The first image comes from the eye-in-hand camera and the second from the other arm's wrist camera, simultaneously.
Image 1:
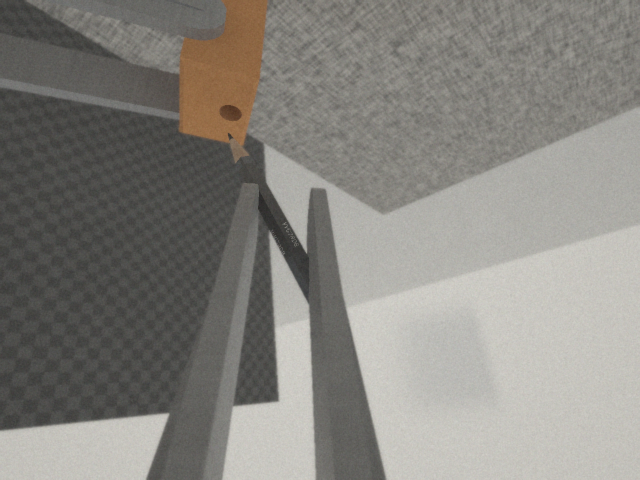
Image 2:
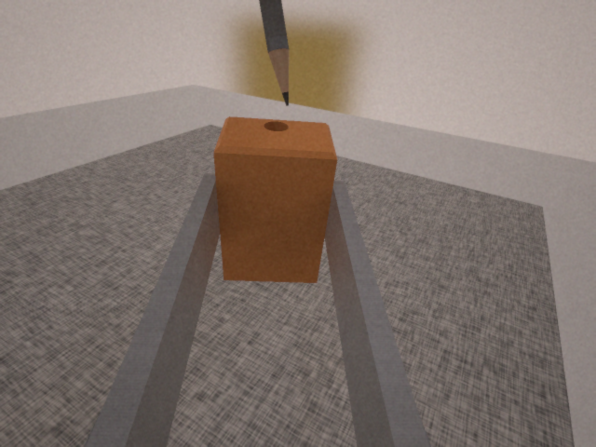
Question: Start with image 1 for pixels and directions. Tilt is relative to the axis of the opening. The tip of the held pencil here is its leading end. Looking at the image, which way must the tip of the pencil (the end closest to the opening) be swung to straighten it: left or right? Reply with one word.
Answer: right
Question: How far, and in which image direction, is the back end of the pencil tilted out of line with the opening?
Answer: 25° to the right
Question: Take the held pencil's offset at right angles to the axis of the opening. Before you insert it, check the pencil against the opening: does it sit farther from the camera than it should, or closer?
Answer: Farther
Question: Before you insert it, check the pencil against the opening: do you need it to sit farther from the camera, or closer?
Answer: Closer
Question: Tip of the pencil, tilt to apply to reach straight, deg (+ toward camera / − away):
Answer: 13°
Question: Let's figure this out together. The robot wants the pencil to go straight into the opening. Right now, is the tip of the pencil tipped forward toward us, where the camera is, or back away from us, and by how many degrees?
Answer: Back away from us, 13 degrees.
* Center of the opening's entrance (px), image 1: (230, 113)
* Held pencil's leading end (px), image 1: (228, 133)
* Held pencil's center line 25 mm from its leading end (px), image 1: (252, 176)
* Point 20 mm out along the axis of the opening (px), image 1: (225, 152)
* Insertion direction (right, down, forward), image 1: [0.00, -0.90, 0.43]
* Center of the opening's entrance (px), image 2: (276, 126)
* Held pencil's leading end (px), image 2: (287, 105)
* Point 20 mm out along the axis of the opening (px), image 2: (278, 67)
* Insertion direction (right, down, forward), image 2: [-0.08, 0.78, 0.62]
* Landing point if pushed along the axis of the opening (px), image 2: (286, 126)
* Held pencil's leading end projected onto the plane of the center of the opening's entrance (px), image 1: (230, 119)
